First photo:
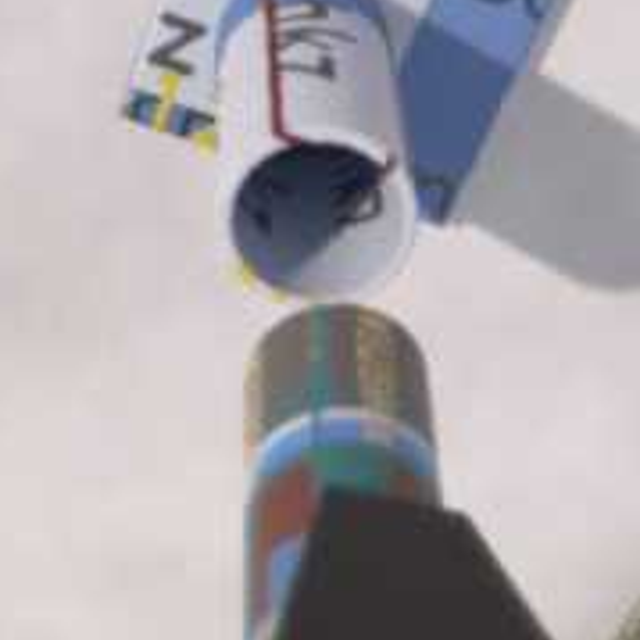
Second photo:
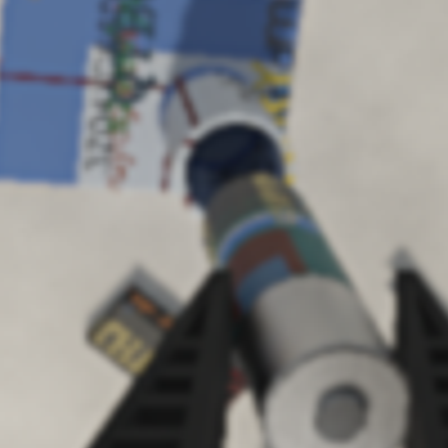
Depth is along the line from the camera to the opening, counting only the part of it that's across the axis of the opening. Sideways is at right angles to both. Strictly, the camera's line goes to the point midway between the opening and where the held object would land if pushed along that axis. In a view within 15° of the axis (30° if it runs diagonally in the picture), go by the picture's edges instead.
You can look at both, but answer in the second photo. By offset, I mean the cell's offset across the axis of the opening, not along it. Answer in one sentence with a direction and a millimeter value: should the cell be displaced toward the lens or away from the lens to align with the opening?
It should be displaced 0.7 mm away from the lens.
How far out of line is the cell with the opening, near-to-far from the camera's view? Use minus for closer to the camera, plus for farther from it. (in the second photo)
-0.7 mm
